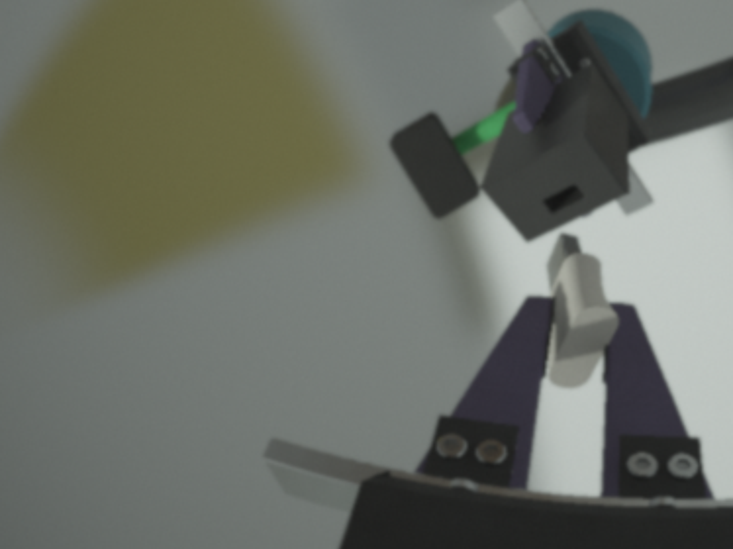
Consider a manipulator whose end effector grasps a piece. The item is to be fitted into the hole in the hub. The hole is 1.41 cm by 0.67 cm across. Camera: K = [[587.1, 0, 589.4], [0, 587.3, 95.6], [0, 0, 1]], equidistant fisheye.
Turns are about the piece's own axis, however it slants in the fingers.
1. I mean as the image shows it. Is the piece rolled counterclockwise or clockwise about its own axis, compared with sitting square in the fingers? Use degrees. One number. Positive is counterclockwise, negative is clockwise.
-17
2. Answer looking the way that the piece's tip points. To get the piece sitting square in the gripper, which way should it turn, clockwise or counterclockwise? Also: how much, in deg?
counterclockwise, 17°
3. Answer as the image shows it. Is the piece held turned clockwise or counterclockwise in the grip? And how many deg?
clockwise, 17°
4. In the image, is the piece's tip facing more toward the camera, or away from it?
away
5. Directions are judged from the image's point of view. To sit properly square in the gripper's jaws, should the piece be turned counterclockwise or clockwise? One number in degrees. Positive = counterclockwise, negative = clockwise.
17
